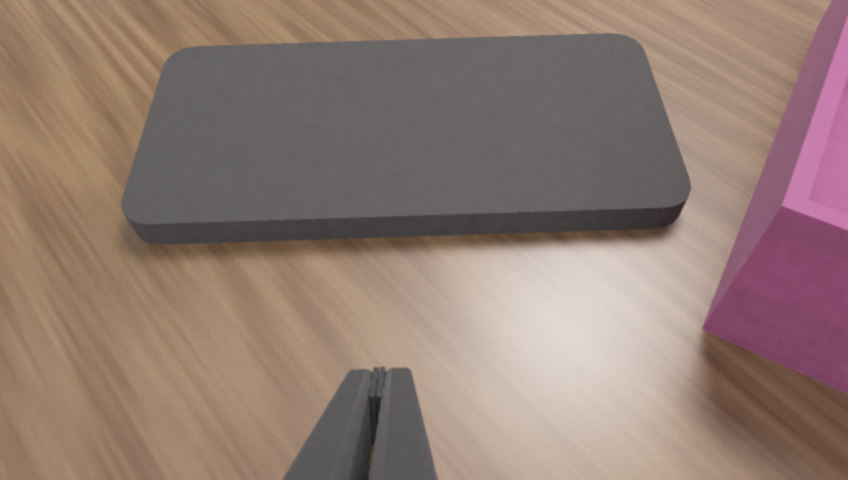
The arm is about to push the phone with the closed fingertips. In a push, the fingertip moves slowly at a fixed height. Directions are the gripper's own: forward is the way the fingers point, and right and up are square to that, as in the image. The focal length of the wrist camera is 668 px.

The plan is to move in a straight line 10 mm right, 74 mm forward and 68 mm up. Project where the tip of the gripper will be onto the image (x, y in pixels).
[411, 95]

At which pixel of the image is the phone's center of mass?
[405, 129]

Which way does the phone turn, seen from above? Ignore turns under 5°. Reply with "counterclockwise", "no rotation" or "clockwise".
no rotation
